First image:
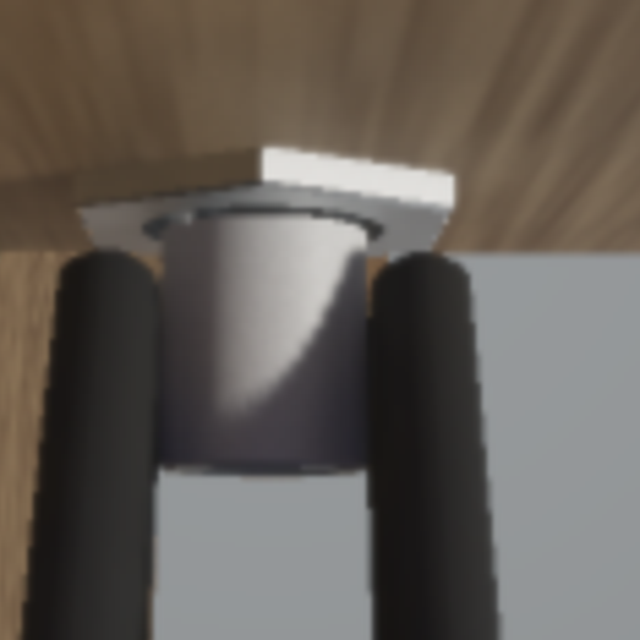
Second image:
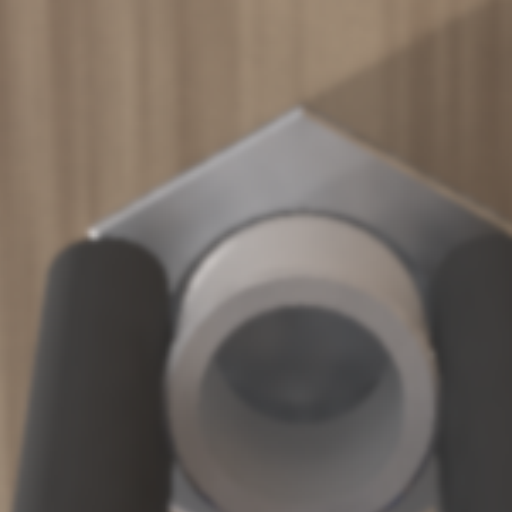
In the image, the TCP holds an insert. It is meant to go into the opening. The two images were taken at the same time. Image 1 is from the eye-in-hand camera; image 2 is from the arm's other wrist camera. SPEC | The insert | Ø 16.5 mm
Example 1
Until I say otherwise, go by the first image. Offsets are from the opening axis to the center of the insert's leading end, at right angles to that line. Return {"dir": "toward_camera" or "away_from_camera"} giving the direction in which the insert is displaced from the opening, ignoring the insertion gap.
{"dir": "away_from_camera"}
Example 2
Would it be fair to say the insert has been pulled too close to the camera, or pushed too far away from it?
pushed
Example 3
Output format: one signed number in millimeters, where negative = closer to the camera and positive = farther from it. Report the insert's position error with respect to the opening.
1
